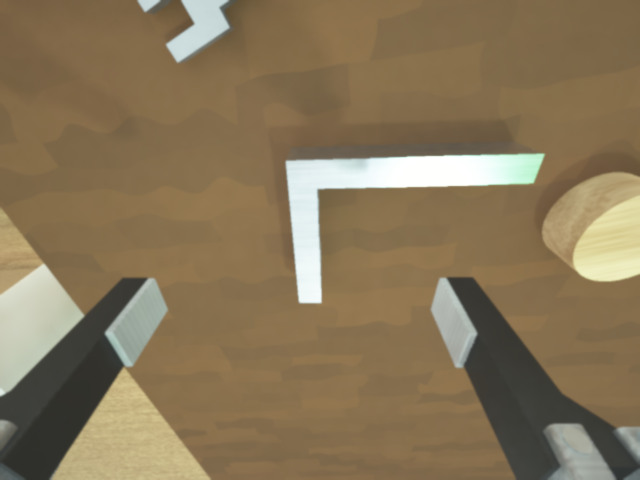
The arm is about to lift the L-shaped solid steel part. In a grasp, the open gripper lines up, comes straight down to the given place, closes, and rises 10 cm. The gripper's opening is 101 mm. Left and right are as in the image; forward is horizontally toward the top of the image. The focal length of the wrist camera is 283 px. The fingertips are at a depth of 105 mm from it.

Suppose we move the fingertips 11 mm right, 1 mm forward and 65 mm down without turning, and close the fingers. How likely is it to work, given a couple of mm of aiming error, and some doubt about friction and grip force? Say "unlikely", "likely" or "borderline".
unlikely
